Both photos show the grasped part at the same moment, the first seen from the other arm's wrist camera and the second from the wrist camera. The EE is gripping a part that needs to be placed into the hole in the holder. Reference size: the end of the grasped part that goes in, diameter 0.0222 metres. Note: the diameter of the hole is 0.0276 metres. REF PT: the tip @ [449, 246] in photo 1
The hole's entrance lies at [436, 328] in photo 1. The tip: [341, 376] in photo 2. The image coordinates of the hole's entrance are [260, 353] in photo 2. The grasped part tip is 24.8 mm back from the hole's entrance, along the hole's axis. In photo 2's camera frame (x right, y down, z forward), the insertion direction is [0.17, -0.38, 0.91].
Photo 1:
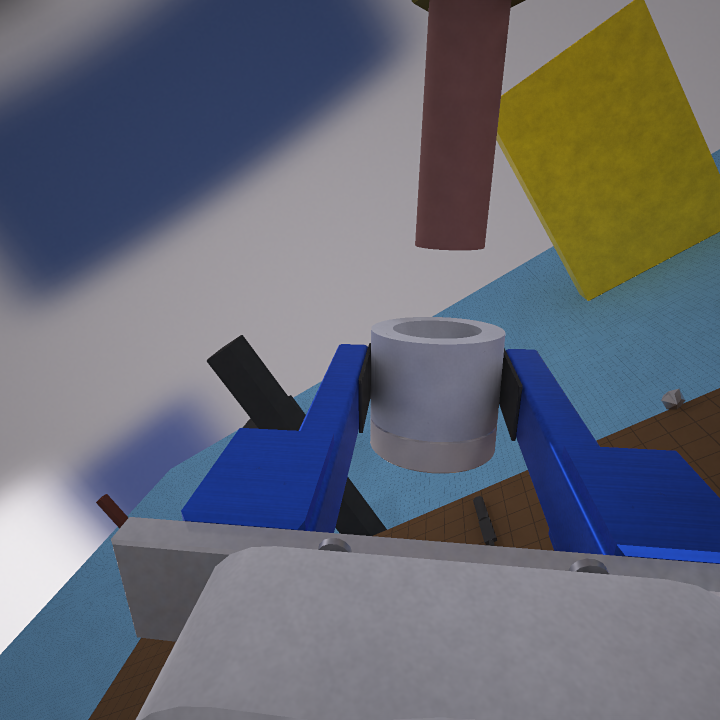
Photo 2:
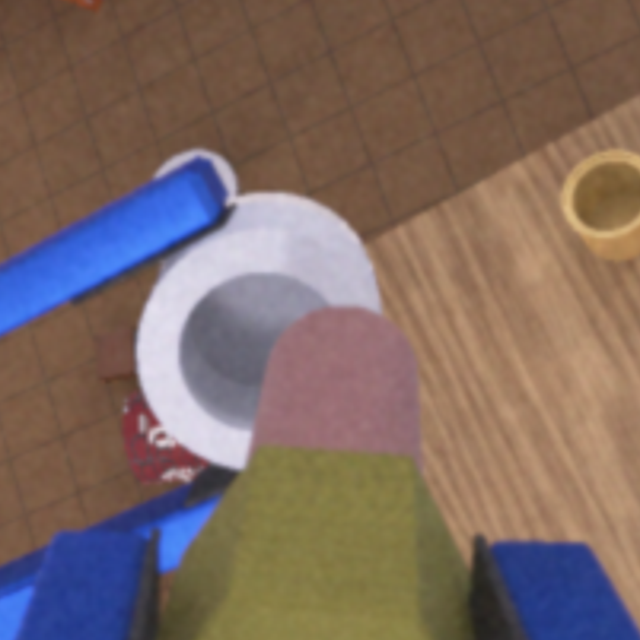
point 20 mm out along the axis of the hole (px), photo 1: [439, 264]
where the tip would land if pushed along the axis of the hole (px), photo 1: [445, 321]
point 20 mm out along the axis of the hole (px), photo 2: [257, 385]
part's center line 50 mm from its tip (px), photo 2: [329, 507]
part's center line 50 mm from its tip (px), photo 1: [464, 68]
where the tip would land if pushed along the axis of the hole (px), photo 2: [337, 337]
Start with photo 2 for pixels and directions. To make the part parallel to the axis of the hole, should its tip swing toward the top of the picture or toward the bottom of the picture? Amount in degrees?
down, 3 degrees
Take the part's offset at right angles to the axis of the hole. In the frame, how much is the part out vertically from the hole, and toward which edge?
3 mm, toward the top edge
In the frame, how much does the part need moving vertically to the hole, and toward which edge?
3 mm, toward the bottom edge
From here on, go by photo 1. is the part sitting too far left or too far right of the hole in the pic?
too far right
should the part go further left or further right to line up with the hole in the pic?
further left
